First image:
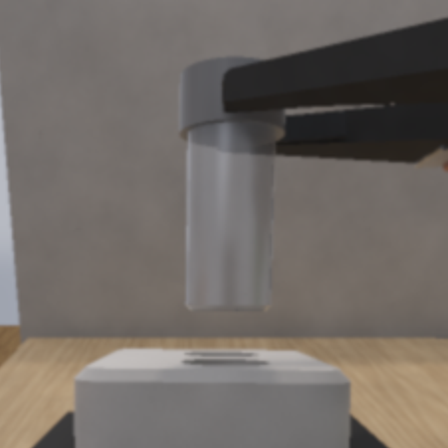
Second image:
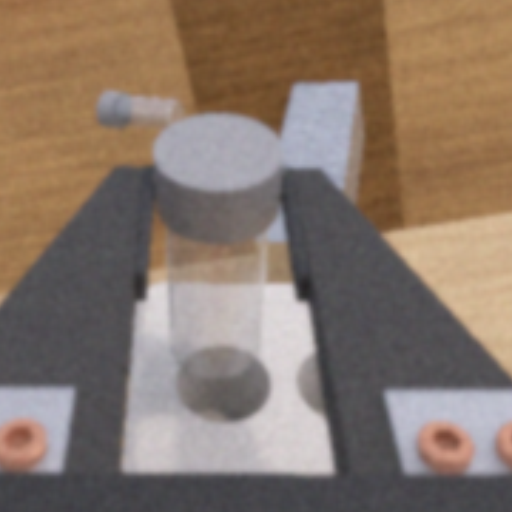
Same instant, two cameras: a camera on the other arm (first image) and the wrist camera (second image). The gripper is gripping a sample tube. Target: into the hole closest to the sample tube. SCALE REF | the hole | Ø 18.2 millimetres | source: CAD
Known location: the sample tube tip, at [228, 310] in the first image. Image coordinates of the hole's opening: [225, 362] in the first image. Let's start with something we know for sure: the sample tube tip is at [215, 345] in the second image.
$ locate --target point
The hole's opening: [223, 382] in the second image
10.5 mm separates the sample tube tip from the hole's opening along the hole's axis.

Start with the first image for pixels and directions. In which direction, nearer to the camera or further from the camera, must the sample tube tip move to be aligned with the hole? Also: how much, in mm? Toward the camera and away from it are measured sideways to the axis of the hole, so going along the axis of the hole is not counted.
1.8 mm further
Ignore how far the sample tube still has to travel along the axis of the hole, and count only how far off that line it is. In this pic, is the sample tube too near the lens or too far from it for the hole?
Too near
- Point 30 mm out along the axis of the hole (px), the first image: [227, 211]
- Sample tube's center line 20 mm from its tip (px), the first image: [230, 206]
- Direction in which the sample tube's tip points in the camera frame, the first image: [-0.01, 0.99, 0.11]
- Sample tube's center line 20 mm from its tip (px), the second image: [216, 264]
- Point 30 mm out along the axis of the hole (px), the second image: [229, 264]
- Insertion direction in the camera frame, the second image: [-0.02, 0.84, 0.55]
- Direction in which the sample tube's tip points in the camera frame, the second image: [0.00, 0.83, 0.55]
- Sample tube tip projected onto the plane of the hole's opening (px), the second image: [213, 383]
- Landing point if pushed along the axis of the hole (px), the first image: [227, 362]
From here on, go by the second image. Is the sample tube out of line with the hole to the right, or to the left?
left
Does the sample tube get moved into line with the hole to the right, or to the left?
right
